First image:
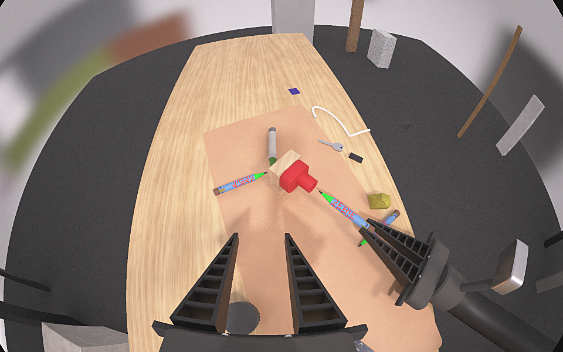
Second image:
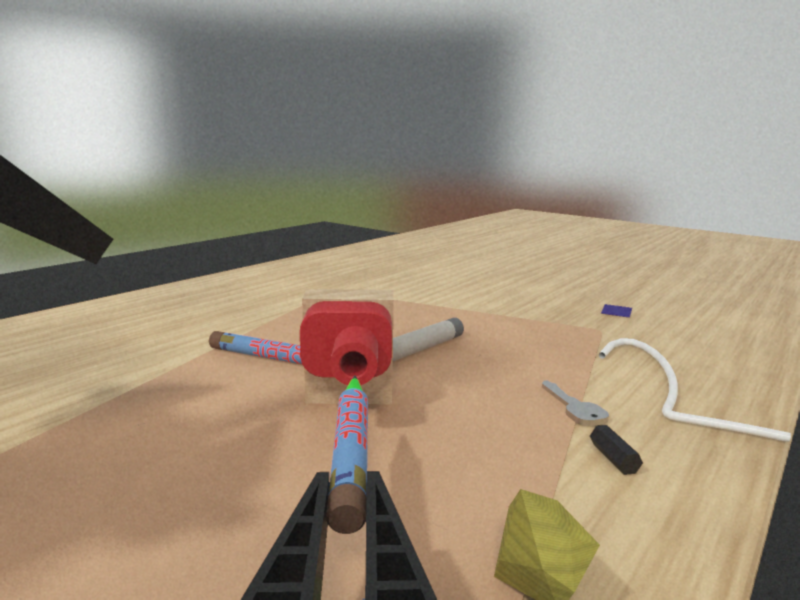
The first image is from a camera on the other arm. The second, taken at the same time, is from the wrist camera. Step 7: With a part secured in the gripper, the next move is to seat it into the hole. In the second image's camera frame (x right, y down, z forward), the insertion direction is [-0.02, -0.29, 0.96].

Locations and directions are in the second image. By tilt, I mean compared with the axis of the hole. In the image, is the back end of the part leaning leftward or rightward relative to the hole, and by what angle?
Rightward, 2°
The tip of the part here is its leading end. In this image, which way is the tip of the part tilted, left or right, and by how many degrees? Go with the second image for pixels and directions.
Left, 2 degrees
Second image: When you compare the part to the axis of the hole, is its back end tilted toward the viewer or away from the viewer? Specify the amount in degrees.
away, 1 degree
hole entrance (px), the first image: (313, 186)
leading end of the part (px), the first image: (318, 191)
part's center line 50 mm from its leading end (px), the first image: (345, 211)
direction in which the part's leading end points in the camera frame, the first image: [-0.74, -0.56, 0.36]
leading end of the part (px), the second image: (355, 376)
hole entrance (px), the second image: (353, 364)
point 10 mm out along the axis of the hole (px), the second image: (352, 373)
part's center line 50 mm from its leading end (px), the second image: (351, 432)
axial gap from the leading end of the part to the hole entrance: 10 mm
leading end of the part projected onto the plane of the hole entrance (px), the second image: (356, 367)
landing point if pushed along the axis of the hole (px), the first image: (313, 187)
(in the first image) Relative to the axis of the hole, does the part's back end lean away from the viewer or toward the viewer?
away
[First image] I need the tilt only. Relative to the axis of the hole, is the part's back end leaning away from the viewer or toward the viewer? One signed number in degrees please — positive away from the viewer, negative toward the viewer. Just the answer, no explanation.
2
